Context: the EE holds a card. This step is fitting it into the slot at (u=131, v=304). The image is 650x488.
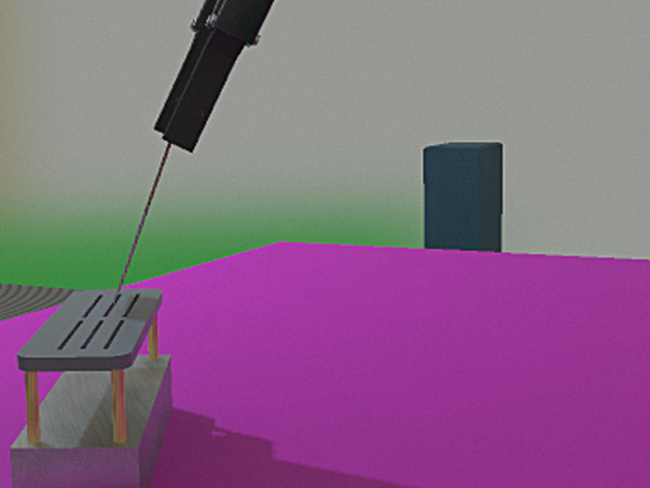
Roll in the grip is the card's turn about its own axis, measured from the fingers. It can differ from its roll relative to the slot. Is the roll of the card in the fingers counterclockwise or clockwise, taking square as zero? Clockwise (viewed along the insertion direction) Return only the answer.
Clockwise

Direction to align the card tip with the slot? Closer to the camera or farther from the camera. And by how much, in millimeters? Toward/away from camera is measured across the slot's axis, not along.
Hard to tell from this view: somewhere between 12.0 mm closer and 6.0 mm farther. I'd look again from closer, or from another side.

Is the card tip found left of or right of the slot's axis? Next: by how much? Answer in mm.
Left, 6.3 mm

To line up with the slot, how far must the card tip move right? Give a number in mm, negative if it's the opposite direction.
6.3

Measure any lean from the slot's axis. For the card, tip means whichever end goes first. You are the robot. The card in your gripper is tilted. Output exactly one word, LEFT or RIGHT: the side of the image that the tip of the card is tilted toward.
LEFT

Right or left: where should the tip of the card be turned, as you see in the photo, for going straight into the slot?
right
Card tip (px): [117, 293]
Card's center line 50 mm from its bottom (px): [153, 191]
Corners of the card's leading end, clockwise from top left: [120, 283], [122, 284], [114, 303], [112, 303]
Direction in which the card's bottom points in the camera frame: [-0.33, 0.93, 0.12]
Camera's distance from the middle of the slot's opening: 54.1 cm
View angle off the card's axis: 79°
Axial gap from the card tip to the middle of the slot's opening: 5.3 mm
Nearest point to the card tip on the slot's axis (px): [131, 293]
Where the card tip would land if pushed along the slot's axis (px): [118, 304]
